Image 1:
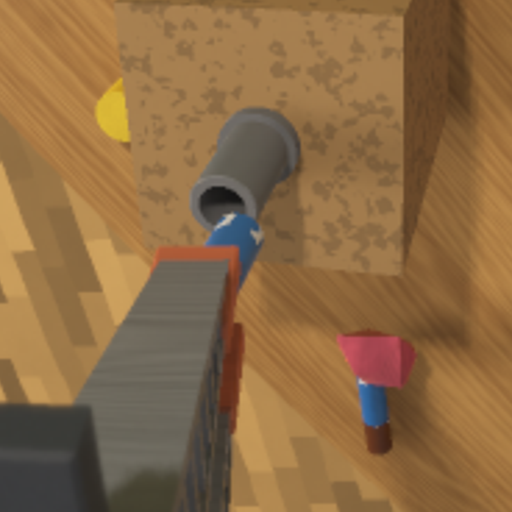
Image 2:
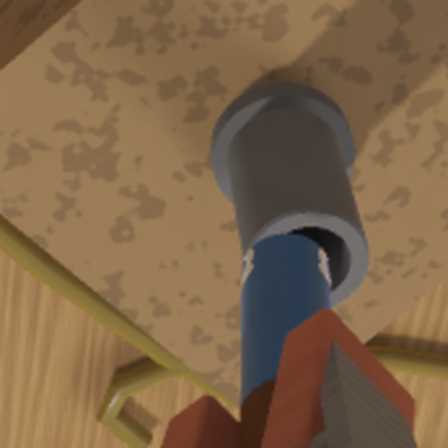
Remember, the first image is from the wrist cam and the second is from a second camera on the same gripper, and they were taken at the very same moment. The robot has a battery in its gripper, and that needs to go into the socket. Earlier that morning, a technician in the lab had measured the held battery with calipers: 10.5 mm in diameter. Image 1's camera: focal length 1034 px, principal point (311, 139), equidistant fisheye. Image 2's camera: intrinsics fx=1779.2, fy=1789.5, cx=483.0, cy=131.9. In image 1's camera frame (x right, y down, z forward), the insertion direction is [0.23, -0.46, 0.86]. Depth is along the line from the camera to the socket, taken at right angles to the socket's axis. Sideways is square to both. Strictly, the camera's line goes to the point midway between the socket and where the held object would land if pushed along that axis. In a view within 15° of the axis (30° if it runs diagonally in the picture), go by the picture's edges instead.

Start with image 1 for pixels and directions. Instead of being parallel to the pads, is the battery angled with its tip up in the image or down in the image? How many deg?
Hard to tell from this view: probably between 24° up and 17° down. A closer look or another angle would help.

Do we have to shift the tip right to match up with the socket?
No

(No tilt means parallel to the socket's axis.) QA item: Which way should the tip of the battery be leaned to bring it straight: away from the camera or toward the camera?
The tip should be leaned 6° toward the camera.

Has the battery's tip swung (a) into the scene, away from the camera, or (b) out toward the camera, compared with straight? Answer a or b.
a
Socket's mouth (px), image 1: (222, 207)
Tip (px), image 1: (239, 234)
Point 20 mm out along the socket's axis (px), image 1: (192, 258)
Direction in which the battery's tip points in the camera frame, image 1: [0.19, -0.38, 0.91]
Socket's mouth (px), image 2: (307, 263)
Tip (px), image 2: (285, 267)
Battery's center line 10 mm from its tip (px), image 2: (286, 317)
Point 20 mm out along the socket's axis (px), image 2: (329, 357)
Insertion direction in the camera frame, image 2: [-0.21, -0.48, 0.85]
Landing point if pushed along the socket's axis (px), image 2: (277, 229)
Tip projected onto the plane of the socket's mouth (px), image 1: (251, 213)

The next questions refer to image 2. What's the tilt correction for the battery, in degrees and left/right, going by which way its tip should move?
6° left
